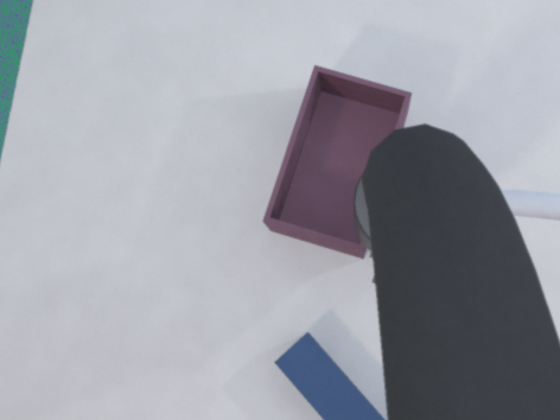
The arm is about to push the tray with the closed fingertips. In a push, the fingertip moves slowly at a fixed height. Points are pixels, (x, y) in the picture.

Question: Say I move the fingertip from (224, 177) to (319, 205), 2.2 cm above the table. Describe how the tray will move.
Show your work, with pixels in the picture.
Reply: In the picture, it goes mostly right.
The center of mass is at (339, 165).
The push's line passes below the center of mass.
Pushing right, below the center of mass, turns it counterclockwise.
Answer: It slides, and turns counterclockwise by about 20° (seen from above).
